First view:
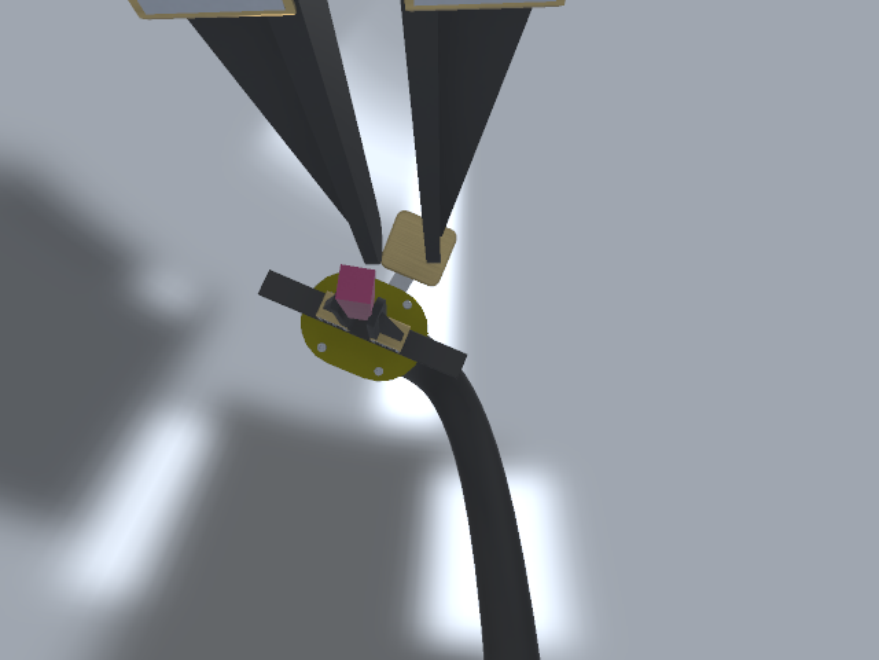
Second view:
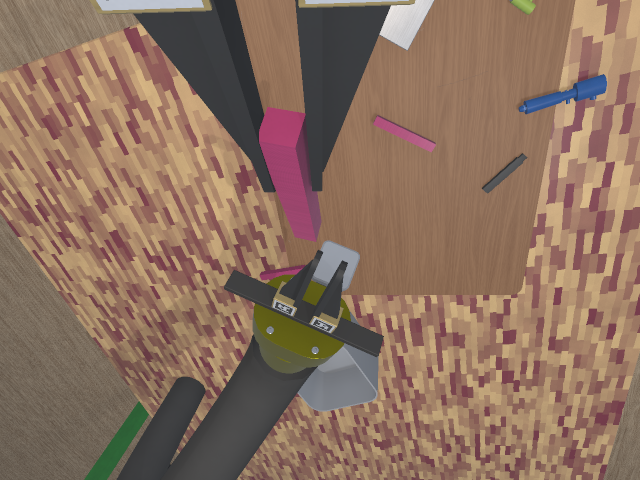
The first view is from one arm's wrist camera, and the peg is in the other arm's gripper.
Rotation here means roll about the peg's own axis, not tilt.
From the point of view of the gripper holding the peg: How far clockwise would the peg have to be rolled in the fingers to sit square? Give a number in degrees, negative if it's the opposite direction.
-15
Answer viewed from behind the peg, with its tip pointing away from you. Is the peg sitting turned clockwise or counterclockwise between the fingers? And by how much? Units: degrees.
15° clockwise
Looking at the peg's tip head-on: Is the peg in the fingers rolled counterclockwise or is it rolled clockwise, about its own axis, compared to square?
Counterclockwise
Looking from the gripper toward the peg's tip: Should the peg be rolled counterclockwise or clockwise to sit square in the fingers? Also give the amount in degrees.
15° counterclockwise
